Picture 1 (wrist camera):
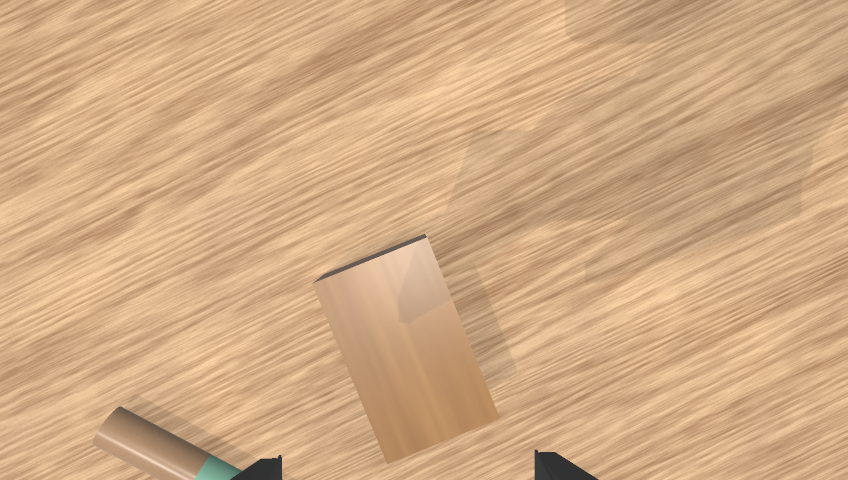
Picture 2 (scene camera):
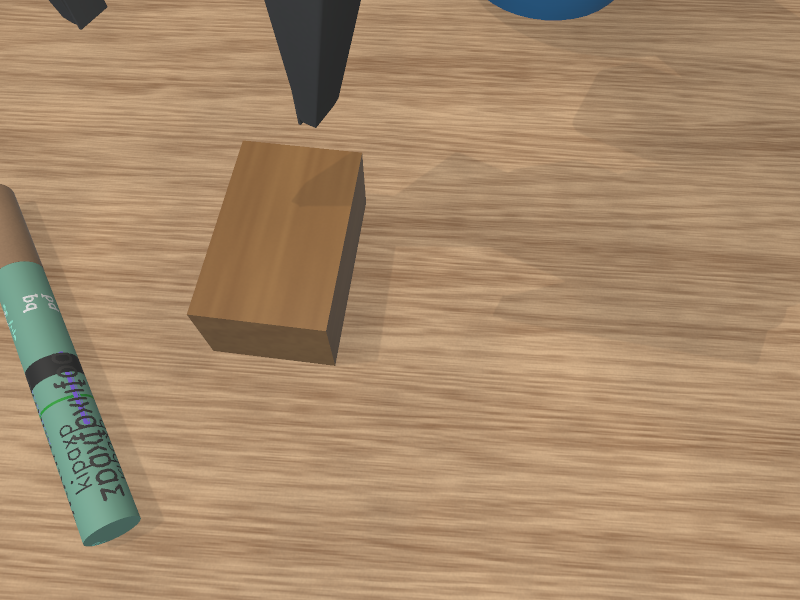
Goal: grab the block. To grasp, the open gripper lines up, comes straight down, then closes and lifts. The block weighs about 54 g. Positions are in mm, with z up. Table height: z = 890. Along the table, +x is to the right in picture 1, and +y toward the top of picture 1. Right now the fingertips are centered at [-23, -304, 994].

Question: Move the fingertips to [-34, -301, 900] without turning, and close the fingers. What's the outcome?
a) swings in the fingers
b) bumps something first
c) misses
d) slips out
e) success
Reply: b

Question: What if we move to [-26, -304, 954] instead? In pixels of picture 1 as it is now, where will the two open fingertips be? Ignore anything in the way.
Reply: [300, 412] and [494, 408]

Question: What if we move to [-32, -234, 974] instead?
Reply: [258, 166] and [483, 164]
